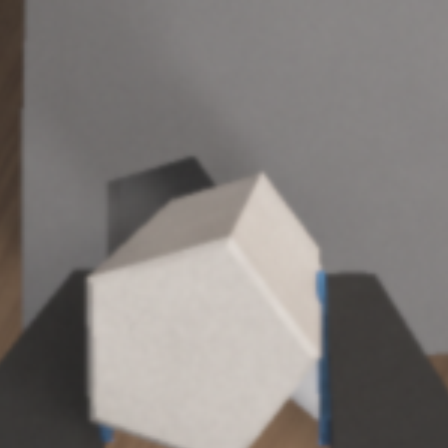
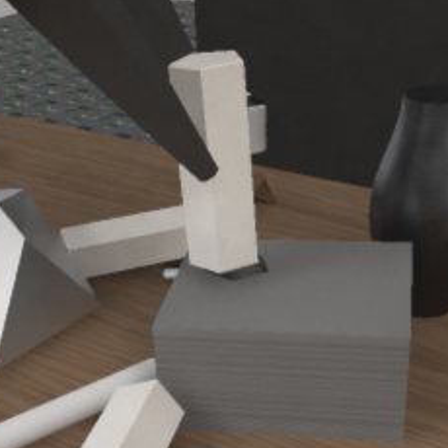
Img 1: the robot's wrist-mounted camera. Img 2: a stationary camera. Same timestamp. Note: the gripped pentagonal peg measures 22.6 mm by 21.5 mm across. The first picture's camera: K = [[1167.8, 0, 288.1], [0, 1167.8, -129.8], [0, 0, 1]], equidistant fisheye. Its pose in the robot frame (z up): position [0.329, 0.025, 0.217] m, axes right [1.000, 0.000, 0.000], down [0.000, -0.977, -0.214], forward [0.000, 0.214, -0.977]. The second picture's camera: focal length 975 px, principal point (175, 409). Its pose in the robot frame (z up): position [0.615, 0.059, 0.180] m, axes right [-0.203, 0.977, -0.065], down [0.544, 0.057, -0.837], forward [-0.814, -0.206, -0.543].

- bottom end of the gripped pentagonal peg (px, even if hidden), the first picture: (237, 248)
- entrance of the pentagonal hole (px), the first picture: (169, 229)
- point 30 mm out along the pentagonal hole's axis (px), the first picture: (145, 250)
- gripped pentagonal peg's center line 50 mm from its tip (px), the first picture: (205, 322)
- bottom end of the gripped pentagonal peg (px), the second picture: (225, 260)
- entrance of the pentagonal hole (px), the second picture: (237, 266)
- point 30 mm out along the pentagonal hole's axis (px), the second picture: (234, 181)
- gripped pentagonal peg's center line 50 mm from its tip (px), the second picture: (211, 107)
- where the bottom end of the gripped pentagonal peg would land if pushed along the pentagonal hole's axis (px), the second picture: (226, 279)
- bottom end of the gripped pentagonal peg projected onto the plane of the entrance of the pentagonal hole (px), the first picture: (239, 243)
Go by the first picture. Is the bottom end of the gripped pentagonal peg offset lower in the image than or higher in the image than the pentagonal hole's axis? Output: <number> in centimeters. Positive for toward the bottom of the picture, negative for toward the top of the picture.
0.2
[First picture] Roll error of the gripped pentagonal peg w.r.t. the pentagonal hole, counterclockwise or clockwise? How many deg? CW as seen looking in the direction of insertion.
0 degrees
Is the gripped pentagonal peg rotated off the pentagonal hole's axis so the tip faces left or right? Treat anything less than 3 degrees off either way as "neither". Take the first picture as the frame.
neither
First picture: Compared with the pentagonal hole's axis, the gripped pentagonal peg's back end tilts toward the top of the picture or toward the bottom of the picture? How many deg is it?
down, 3 degrees
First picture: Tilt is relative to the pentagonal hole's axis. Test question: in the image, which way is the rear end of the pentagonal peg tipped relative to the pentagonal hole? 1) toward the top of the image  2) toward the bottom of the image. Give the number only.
2
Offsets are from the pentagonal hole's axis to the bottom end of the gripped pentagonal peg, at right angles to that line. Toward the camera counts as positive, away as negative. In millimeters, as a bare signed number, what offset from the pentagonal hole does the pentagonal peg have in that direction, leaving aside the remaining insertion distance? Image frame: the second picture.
10
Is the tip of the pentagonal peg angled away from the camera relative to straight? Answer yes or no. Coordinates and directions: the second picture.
no
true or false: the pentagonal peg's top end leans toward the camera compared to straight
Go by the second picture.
false
